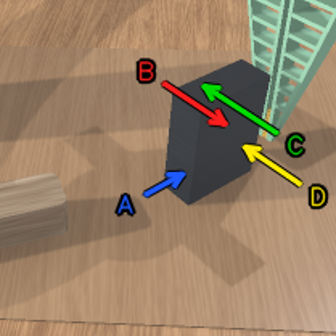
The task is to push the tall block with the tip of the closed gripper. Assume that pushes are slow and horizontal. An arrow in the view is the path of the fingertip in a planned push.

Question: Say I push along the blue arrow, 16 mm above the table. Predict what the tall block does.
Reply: It slides along with almost no turn.
